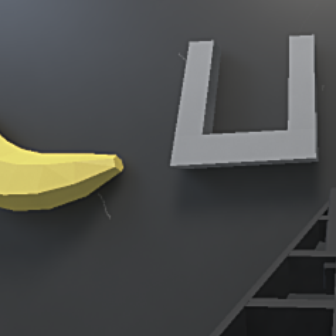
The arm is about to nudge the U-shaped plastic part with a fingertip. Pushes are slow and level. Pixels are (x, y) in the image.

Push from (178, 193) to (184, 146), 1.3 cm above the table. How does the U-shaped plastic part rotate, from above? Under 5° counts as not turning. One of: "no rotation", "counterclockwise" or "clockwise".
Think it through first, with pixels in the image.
In the image, it goes mostly up.
The center of mass is at (250, 110).
The push's line passes left of the center of mass.
Pushing up, left of the center of mass, turns it clockwise.
Answer: clockwise
